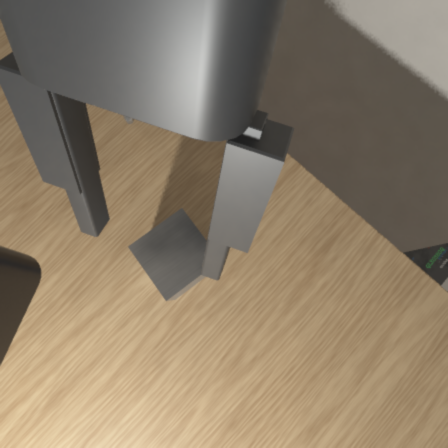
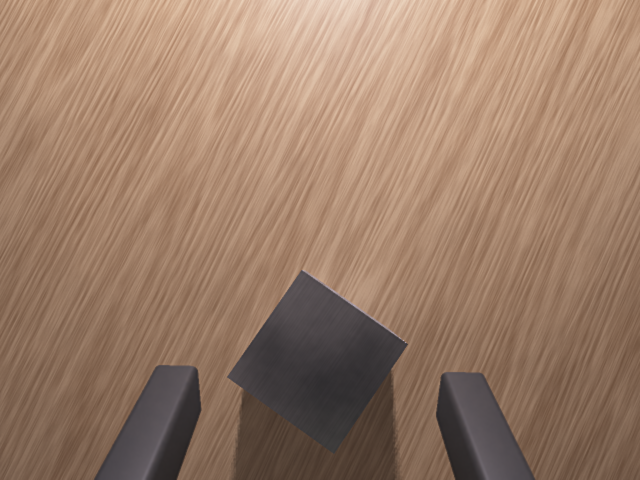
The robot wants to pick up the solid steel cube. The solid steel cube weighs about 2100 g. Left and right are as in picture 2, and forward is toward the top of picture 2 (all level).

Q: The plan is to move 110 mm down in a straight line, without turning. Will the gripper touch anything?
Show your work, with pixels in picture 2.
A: Path of the gripper's tip: [318, 391] to [320, 342]
Height above the table: 148 mm to 37 mm
After 81 mm, a finger hits the solid steel cube at [237, 364].
Answer: Yes.
